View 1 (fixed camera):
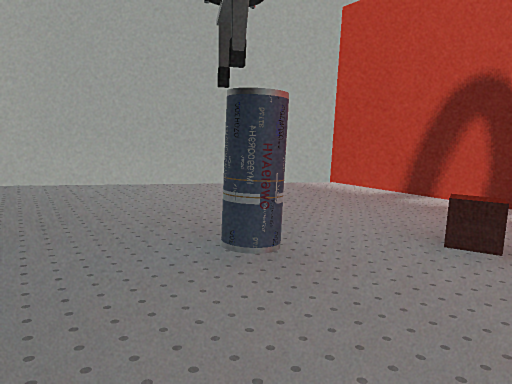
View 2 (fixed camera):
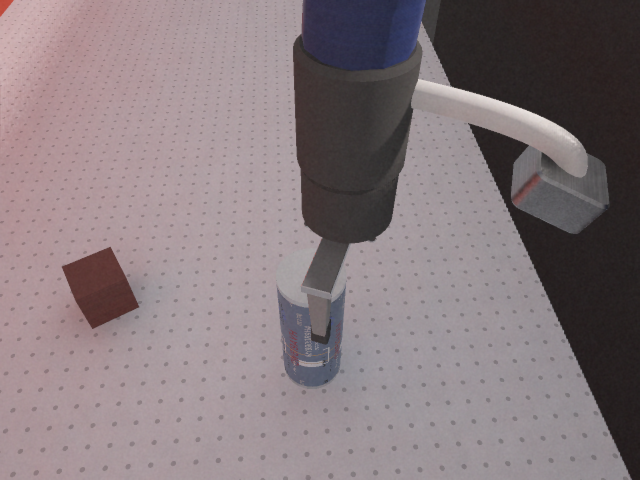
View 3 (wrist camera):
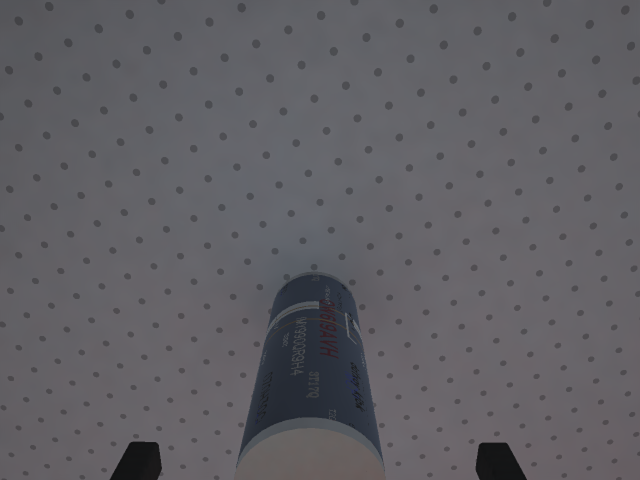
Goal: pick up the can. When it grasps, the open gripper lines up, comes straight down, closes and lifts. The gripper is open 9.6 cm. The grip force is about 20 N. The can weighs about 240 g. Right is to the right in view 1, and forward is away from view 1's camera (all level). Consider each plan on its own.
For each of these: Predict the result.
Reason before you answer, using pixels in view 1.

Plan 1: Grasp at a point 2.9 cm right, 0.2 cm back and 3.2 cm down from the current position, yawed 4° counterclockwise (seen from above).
Open fingertips: [248, 121] and [279, 114]
Their height above the table: 11.2 cm
Way in: clear.
The fingers overlap it by 2.2 cm from their tips.
Width at the pads: 5.2 cm
Once gripped, the pads press on it head-on.
Weight: about 240 g
Center of mass: [254, 170], 0.3 cm horizontally from the middle of where it's gripped
The pads can hold that.
Answer: It's held firmly, and lifts cleanly.

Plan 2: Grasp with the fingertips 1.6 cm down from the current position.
Open fingertips: [223, 103] and [235, 90]
Their height above the table: 12.8 cm
Way in: clear.
The fingers overlap it by 0.6 cm from their tips.
They meet a corner or a slope.
That's too steep for friction to hold.
Answer: It slips out as the fingers close.

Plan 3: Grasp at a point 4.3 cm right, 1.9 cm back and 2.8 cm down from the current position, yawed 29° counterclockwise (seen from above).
Open fingertips: [243, 114] and [324, 109]
Their height above the table: 11.7 cm
Way in: a finger hits the can at [239, 95].
Answer: A finger hits the can on the way in.
